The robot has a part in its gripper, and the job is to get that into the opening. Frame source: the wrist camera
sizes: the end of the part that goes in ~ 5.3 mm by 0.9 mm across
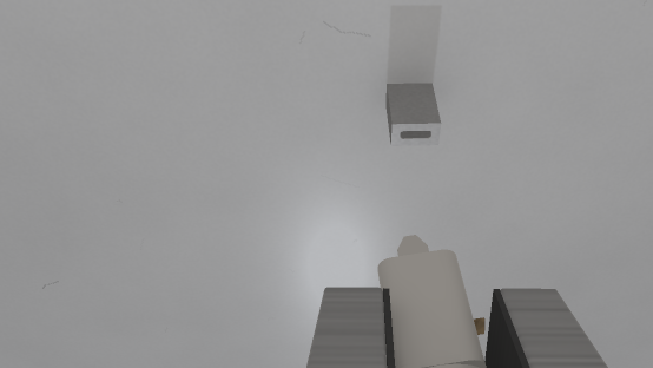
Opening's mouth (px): (415, 134)
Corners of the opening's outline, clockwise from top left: (400, 131), (431, 131), (430, 138), (400, 138)
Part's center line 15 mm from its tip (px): (423, 303)
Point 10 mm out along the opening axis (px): (421, 167)
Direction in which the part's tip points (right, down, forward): [-0.11, -0.74, 0.66]
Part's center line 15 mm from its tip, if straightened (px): (419, 303)
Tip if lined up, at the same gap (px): (430, 219)
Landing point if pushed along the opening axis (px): (398, 151)
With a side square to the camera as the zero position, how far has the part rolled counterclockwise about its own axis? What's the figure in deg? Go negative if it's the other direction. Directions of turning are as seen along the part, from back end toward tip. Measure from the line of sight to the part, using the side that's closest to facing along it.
-5
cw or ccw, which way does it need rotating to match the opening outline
cw
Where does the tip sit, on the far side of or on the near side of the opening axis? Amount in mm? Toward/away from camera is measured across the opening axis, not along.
3.4 mm to the far side
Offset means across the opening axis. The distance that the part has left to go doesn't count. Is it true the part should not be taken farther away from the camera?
Yes
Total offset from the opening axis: 5.2 mm
